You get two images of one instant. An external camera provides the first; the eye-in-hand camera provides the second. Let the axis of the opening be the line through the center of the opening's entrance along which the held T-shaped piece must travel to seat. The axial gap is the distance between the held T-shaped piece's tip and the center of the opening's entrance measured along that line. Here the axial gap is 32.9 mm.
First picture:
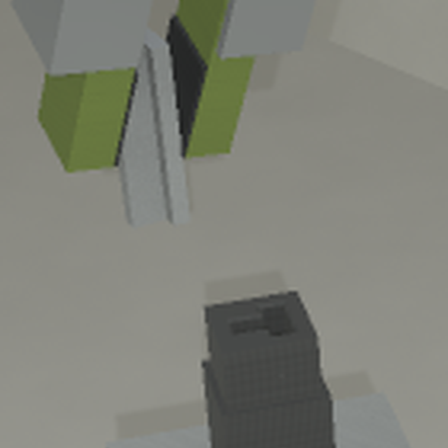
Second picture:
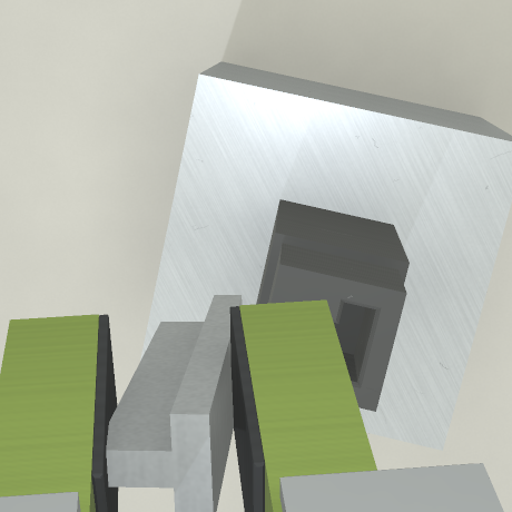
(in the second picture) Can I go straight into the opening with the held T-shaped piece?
No. Twist the held T-shaped piece 14° clockwise, as seen from its back end. Move the held T-shaped piece 23.5 mm right and 9.0 mm to the far side. Then guide it straight in.
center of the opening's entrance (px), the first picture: (260, 321)
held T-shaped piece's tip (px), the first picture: (154, 218)
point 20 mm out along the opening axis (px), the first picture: (254, 257)
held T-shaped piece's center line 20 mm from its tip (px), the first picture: (145, 150)
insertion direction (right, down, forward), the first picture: [0.03, 0.84, 0.54]
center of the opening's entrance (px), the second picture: (328, 338)
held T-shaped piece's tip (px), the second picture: (202, 335)
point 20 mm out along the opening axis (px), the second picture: (330, 374)
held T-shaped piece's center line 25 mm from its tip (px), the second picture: (182, 390)
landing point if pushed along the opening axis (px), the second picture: (219, 282)
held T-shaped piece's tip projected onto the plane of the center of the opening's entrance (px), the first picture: (167, 325)
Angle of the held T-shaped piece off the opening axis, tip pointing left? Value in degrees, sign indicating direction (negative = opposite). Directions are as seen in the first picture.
-1
